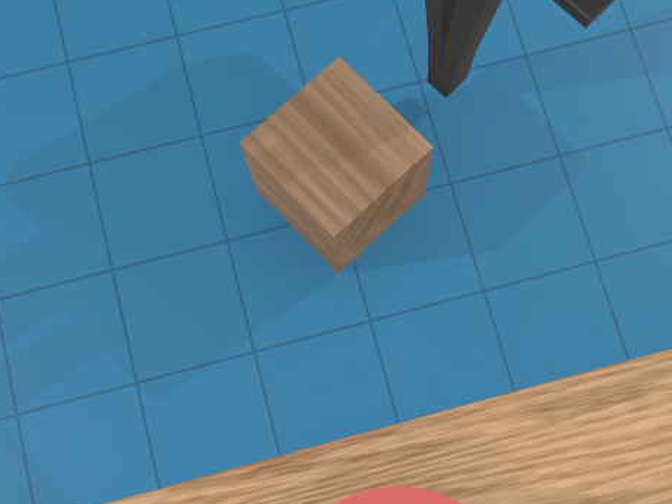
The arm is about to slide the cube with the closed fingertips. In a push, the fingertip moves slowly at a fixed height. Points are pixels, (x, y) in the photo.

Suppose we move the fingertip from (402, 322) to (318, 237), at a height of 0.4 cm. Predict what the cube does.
It slides, and turns clockwise by about 25° (seen from above).
